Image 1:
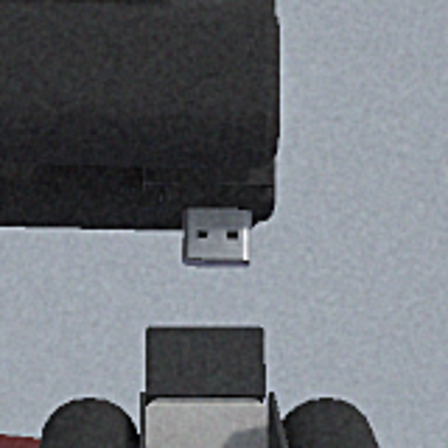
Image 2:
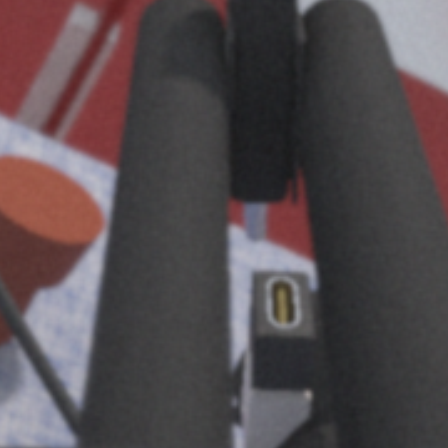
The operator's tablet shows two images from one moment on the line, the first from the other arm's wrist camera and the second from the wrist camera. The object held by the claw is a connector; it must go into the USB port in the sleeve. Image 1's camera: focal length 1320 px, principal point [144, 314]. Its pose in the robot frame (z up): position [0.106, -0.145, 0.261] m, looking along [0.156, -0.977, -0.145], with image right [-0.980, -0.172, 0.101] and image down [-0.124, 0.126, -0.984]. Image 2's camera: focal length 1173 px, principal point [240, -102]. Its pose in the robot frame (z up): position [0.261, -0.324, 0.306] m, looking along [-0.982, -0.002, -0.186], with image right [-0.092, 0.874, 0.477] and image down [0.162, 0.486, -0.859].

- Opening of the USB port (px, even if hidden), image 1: [203, 334]
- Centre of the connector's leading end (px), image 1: [216, 264]
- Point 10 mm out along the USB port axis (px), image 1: [202, 253]
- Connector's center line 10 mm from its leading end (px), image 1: [217, 188]
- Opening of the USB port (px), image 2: [283, 301]
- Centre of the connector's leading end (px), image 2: [254, 224]
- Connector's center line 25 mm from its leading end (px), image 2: [262, 41]
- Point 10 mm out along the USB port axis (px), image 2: [288, 234]
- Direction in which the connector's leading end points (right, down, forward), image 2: [-0.03, 0.95, 0.30]
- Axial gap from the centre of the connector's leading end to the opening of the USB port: 10.0 mm
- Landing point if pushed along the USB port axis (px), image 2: [249, 291]
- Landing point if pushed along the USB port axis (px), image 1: [217, 344]

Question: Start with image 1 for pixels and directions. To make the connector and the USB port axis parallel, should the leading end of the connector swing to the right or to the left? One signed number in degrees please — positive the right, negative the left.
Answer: 2

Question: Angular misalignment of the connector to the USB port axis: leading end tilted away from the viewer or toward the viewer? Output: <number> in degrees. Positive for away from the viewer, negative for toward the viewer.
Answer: -2

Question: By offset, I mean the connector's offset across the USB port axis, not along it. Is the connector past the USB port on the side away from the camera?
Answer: Yes
